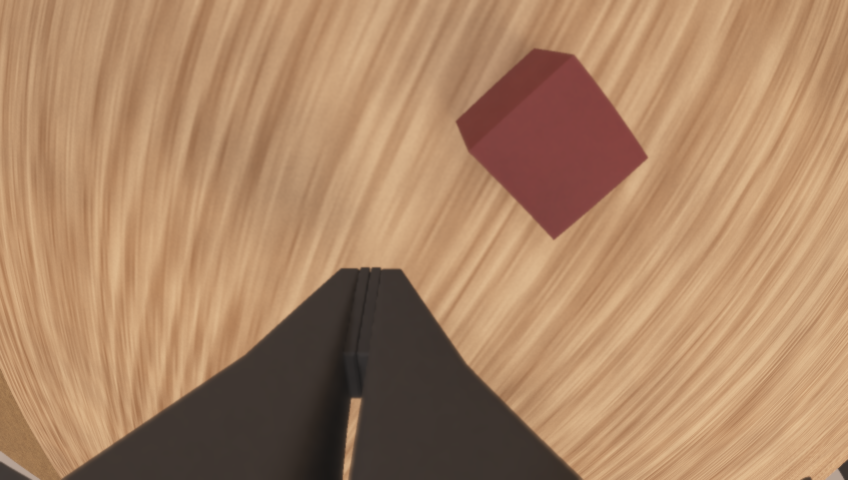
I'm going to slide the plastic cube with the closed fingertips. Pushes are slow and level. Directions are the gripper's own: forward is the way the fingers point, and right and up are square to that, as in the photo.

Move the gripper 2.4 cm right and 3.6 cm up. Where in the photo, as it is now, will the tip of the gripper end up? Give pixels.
(486, 139)

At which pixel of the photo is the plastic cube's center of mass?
(545, 135)

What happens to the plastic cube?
It slides, and turns clockwise by about 30° (seen from above).
